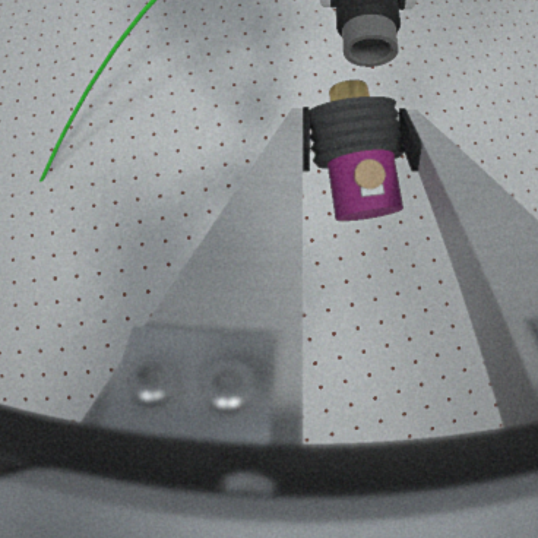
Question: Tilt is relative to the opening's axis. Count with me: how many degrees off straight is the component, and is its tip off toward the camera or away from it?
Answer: 8 degrees, toward the camera.
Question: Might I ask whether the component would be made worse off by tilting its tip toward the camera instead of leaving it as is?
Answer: Yes
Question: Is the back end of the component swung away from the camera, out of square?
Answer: Yes
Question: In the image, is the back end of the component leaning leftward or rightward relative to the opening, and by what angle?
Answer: Rightward, 7°
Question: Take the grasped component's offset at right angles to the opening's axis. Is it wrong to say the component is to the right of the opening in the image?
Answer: Yes
